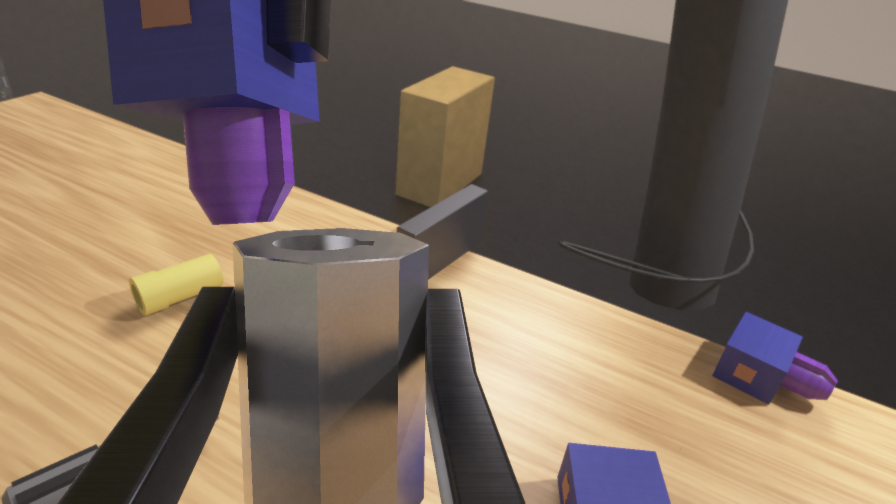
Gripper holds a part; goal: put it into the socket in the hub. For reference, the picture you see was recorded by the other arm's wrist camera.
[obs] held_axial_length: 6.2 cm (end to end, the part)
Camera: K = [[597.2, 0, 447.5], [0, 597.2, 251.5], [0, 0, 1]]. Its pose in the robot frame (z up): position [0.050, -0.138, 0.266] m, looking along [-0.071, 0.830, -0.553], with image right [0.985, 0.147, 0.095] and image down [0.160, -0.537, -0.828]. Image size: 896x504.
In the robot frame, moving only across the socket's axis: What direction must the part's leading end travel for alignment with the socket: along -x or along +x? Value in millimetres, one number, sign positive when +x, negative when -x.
18.2
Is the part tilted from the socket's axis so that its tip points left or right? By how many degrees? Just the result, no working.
3 degrees right
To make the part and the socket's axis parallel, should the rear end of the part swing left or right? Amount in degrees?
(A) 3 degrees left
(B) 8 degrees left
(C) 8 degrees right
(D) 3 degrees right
D
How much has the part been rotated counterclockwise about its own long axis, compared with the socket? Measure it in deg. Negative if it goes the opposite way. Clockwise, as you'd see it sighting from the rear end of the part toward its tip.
-13
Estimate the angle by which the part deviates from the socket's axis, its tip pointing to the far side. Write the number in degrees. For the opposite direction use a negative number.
-8
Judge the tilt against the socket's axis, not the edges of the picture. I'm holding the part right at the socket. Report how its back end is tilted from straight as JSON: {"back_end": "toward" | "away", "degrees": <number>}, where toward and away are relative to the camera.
{"back_end": "away", "degrees": 8}
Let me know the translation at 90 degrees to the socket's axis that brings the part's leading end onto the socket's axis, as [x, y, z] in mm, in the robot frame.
[18.2, 4.2, 0.7]
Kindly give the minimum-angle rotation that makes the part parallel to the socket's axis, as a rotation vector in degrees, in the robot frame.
[6, 5, -1]
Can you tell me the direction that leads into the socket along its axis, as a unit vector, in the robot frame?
[0.12, -0.37, -0.92]
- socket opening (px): (317,242)
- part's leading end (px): (239,223)
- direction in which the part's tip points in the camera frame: [0.05, 1.00, 0.08]
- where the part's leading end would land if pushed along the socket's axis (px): (239,241)
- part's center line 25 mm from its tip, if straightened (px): (234,118)
